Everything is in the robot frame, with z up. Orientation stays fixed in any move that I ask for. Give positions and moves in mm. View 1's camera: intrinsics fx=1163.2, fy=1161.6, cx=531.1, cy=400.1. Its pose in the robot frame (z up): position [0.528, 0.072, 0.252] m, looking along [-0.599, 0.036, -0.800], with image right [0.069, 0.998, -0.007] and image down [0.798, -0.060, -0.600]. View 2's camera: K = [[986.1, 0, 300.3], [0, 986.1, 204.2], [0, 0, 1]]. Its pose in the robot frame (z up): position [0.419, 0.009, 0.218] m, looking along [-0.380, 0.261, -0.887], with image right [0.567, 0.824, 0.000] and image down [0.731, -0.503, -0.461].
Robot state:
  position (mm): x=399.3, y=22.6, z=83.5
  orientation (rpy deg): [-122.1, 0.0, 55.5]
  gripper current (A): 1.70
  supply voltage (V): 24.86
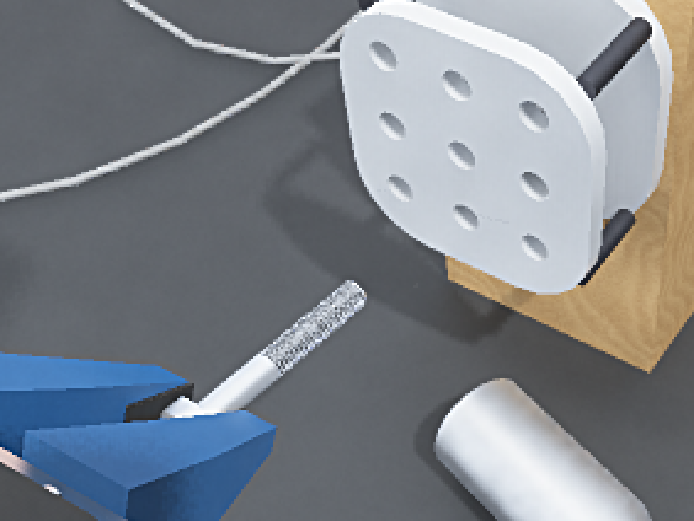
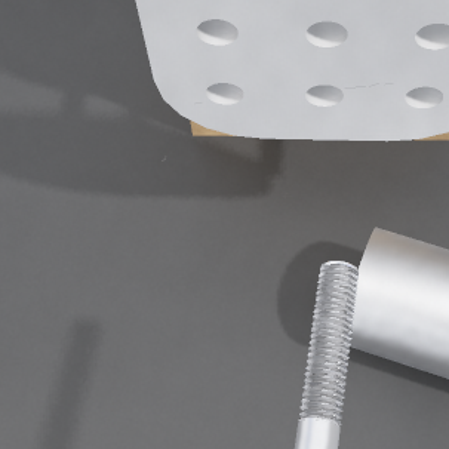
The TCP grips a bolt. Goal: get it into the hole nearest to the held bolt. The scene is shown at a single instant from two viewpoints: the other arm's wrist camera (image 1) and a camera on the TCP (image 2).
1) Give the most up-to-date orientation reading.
[-122.1, 0.0, 55.5]

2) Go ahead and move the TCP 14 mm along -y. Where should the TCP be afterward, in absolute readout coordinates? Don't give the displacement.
x=399.3, y=8.6, z=83.5

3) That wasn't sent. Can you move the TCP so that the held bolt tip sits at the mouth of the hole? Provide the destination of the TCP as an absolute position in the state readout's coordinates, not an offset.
x=365.1, y=44.2, z=86.8
